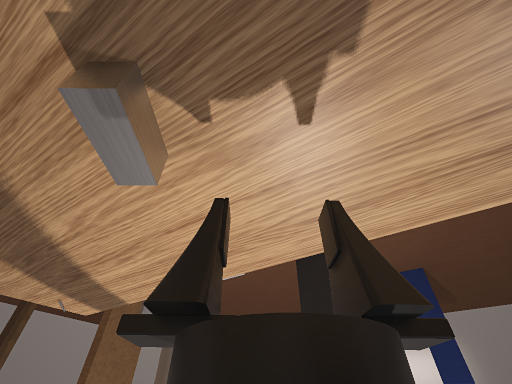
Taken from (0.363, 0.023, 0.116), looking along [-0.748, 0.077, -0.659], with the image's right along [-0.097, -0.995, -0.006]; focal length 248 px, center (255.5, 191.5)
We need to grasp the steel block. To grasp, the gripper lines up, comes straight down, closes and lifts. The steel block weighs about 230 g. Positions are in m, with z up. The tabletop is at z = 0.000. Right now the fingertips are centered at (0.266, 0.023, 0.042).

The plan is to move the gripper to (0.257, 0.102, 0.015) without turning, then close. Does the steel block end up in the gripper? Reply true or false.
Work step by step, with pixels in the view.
Open fingertips: (107, 188) and (181, 190)
Their height above the table: 0.015 m
Way in: clear.
Between the pads: nothing. They close 0.006 m to the side of it.
Answer: false

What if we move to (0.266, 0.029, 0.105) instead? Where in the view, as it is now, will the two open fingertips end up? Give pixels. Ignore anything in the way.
(196, 365) and (335, 367)

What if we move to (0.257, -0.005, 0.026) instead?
(284, 193) and (365, 194)

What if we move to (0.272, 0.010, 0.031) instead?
(253, 182) and (344, 184)

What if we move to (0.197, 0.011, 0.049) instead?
(264, 277) and (331, 278)
